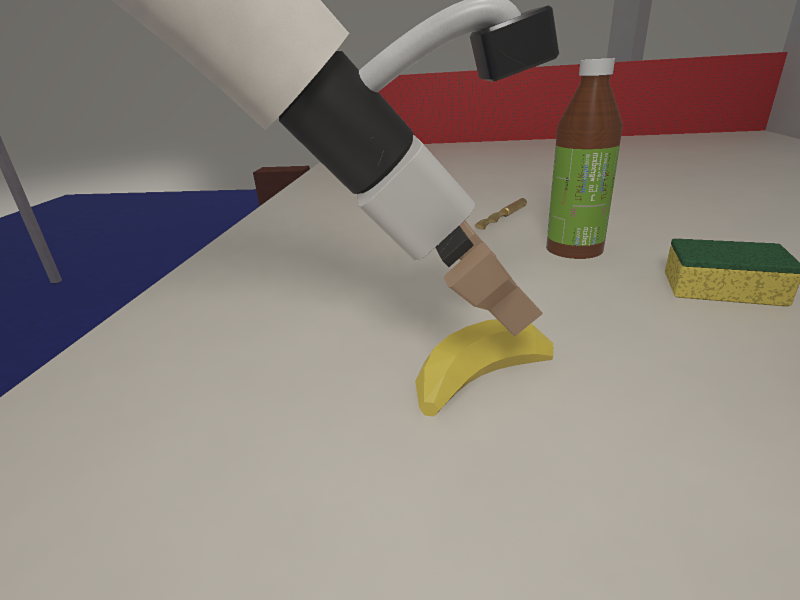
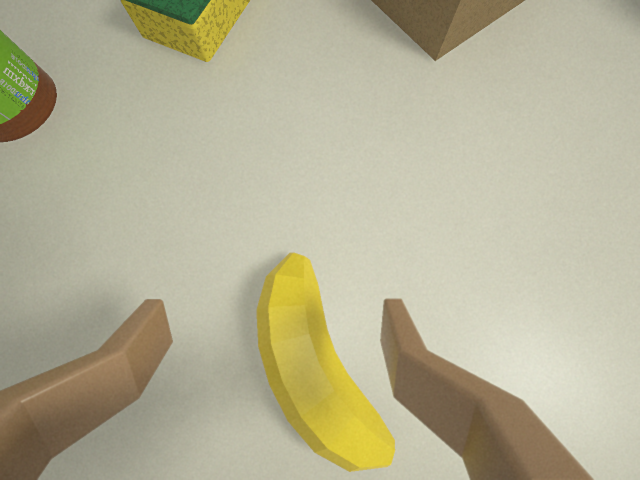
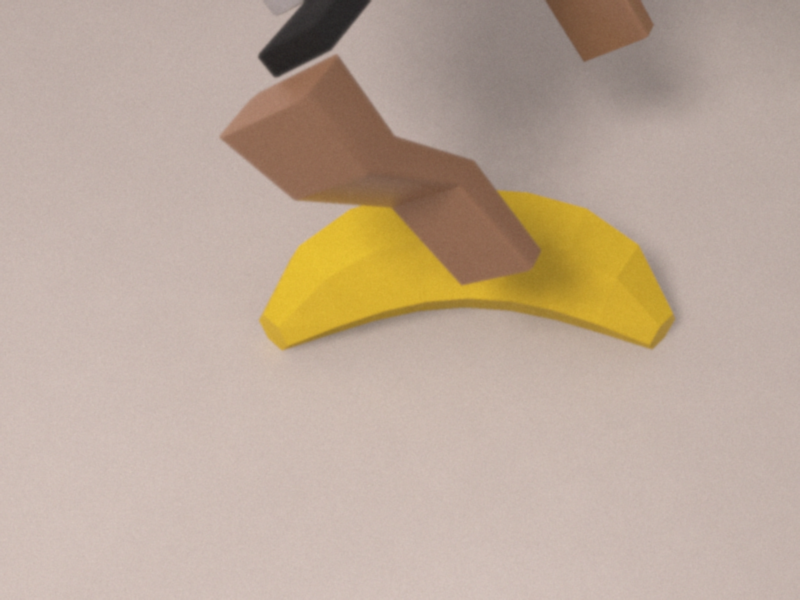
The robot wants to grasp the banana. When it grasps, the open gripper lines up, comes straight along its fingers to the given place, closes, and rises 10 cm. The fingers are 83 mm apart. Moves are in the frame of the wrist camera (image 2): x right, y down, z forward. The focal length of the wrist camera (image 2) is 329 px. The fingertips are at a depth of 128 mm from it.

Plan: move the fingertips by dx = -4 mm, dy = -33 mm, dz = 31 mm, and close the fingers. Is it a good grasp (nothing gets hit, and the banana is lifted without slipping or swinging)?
No.
